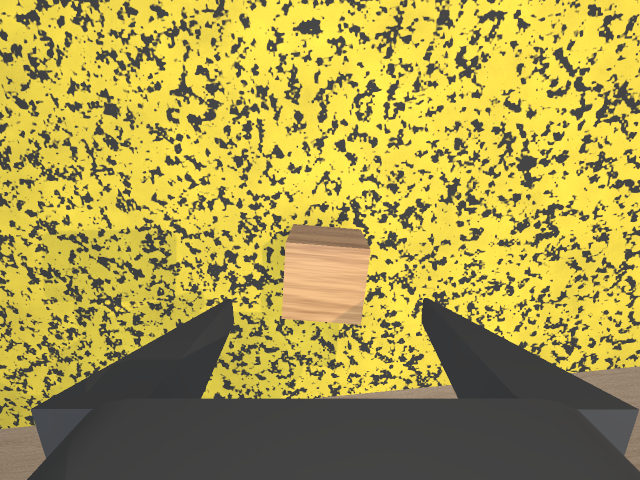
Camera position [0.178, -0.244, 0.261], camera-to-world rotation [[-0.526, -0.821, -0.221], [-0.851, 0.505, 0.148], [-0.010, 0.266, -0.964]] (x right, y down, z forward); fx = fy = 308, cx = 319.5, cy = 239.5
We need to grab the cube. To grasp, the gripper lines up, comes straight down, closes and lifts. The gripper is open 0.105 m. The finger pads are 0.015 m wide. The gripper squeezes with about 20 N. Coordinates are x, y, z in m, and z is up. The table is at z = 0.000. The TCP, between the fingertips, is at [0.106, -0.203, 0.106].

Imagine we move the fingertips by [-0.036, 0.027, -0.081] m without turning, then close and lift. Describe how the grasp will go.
It slips out as the fingers close.

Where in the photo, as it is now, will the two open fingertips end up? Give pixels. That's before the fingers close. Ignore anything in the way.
[259, 311] and [383, 310]

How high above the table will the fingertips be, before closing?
0.025 m

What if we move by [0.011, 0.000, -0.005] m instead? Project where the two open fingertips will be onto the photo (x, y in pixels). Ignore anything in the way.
[224, 290] and [410, 289]

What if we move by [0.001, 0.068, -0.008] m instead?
[145, 354] and [316, 354]

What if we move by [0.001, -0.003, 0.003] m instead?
[235, 307] and [428, 307]

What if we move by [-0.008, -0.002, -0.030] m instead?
[256, 295] and [416, 295]
